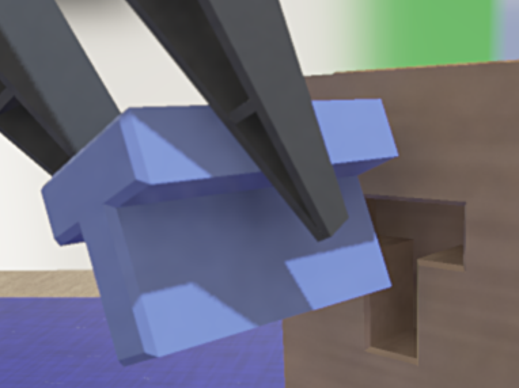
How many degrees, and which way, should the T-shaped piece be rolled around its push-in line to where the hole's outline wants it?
22.1° clockwise.
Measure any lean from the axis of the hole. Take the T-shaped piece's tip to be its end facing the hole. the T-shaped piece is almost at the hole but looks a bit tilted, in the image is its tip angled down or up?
its tip is angled down.
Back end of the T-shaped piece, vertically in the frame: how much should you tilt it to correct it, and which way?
1.7°, down
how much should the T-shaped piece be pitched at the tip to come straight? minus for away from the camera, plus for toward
-4.3°
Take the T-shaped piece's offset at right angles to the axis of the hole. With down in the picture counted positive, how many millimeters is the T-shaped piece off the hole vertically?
-16 mm
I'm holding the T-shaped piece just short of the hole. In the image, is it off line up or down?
up
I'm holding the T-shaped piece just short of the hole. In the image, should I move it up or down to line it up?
down
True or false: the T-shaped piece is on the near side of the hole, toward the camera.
True
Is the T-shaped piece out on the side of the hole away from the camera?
No
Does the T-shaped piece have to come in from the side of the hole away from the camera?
No
